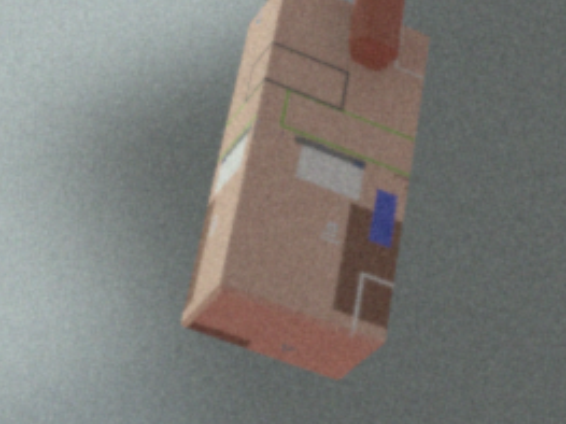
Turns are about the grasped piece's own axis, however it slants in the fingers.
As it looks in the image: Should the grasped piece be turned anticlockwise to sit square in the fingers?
No
